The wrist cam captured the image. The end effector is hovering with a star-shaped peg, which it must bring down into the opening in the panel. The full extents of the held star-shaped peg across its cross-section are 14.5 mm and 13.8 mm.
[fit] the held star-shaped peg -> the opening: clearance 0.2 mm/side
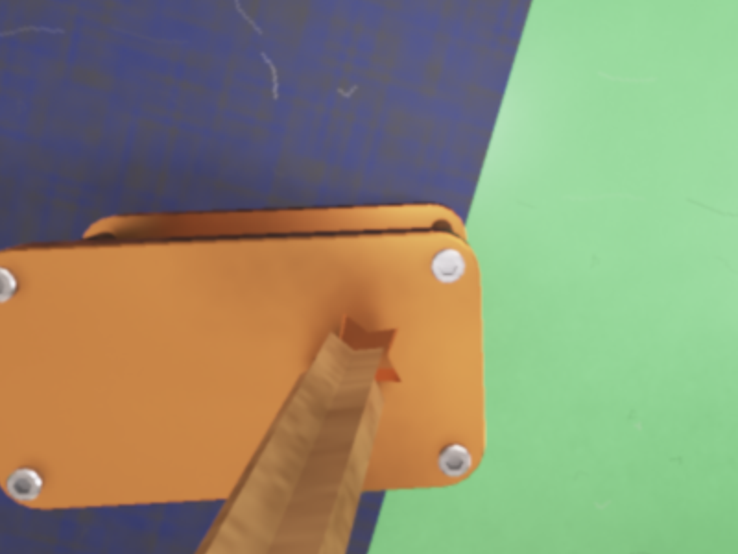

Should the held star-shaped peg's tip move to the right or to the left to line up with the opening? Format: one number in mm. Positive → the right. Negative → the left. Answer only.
1.5

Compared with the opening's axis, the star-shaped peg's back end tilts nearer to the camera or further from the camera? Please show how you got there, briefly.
If it were straight, the star-shaped peg would be seen about 20° from end-on
It's seen about 23° from end-on
Its back end leans 23 - 20 = 3° further from the camera, so its leading end points nearer to the camera
Answer: Further

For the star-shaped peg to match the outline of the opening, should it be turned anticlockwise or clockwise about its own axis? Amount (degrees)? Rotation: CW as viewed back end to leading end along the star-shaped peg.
2° anticlockwise

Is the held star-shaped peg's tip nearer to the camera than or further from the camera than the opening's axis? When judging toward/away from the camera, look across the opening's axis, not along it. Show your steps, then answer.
Leading end at (347, 371), opening at (361, 357)
Gap along the axis ≈ 1.7 mm
Pushed straight in, it lands at (348, 368)
Its miss has a component of 14.3 px further from the camera
Scale that way ≈ 5.76 px/mm
Offset = 14.3 / 5.76 = 2.5 mm
Answer: Further
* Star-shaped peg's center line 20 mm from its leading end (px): (324, 426)
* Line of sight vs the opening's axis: 19°
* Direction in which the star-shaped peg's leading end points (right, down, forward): [0.00, -0.19, 0.98]
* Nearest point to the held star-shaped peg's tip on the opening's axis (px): (360, 360)
